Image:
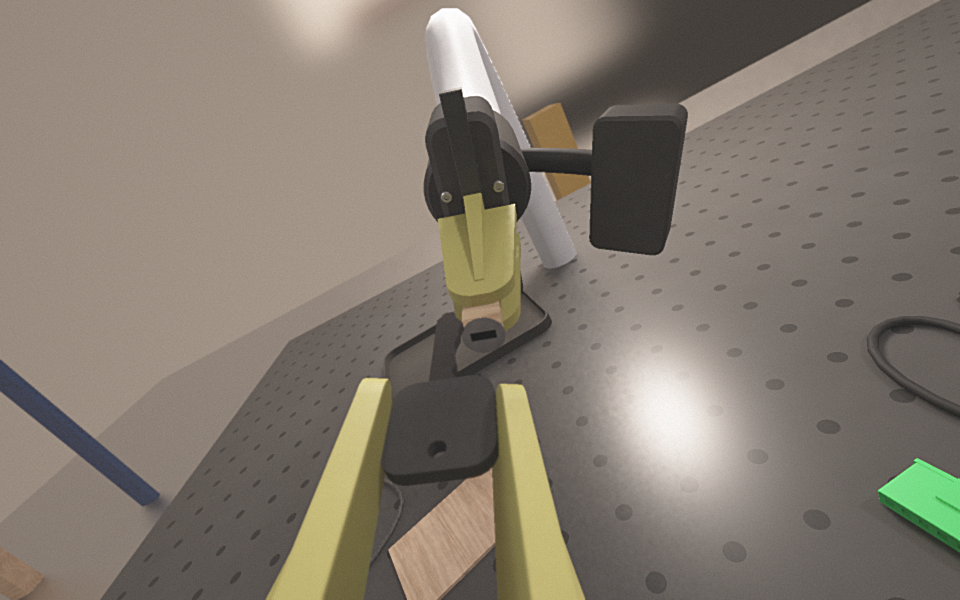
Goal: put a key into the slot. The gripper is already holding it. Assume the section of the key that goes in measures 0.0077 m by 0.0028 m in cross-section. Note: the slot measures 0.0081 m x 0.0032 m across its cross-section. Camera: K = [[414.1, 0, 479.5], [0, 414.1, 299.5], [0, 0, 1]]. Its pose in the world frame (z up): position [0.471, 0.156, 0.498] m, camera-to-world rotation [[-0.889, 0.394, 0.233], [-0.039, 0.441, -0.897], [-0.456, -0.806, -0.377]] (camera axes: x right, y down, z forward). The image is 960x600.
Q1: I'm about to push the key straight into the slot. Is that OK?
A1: No. Move the key 0.97 cm right and 0.80 cm away from the camera. Then guide it straight in.
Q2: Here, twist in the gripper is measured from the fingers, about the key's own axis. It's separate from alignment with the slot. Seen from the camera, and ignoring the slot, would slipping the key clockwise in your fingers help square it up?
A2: Yes
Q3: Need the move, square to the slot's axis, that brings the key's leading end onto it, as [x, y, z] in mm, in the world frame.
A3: [-4.7, -1.4, -11.6]
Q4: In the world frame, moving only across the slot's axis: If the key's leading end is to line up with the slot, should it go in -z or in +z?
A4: -z
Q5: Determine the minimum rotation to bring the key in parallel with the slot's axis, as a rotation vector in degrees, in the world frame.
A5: [1, 0, 1]
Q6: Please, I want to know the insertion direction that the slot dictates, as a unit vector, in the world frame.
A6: [0.00, -0.99, 0.12]
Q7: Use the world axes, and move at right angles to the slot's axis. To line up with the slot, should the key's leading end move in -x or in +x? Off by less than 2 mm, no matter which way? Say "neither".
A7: -x
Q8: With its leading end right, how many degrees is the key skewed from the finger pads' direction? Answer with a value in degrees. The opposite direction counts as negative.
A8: 1
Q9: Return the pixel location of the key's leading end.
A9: [451, 315]
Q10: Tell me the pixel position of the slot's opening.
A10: [483, 335]
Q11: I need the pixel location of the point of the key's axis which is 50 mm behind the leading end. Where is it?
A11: [438, 467]
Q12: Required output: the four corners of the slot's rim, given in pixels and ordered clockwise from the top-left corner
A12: [469, 333], [495, 329], [497, 337], [471, 341]
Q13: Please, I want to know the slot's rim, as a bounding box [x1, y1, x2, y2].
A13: [469, 329, 497, 341]
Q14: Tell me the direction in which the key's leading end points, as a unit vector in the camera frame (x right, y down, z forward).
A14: [0.00, -0.56, 0.83]
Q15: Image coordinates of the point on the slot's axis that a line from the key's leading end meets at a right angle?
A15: [483, 337]
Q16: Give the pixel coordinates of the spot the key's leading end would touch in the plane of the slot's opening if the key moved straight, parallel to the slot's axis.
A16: [451, 313]
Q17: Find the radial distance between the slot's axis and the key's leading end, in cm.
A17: 1.26 cm
